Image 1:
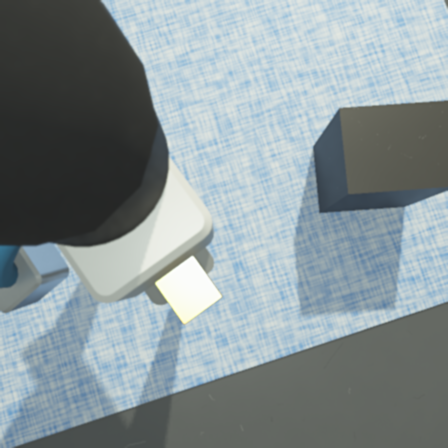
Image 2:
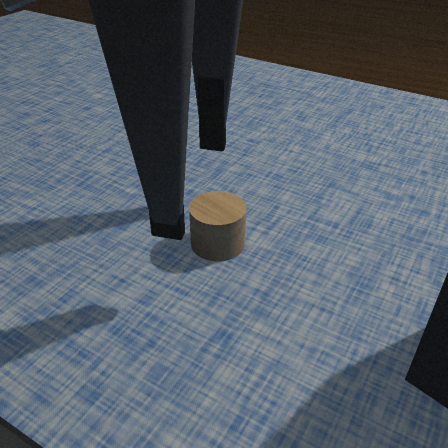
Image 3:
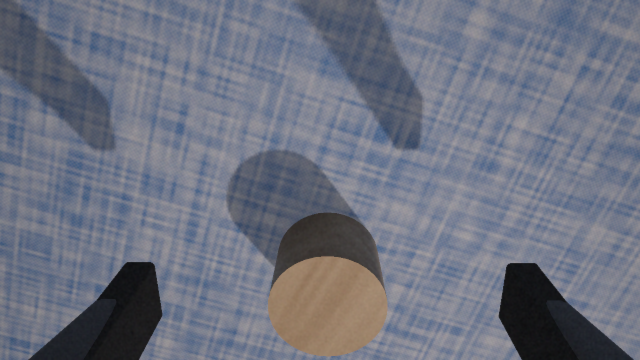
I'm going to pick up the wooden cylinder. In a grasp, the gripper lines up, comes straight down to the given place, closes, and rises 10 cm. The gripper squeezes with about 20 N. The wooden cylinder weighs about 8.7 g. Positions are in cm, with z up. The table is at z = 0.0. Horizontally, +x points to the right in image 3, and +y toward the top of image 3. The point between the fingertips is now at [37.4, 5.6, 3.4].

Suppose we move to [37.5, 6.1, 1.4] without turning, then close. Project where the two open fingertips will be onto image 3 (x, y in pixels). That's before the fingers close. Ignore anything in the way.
[189, 227] and [480, 227]

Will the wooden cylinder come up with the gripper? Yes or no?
No

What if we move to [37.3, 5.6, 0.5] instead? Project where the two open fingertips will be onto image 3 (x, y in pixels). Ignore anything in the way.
[195, 226] and [461, 227]
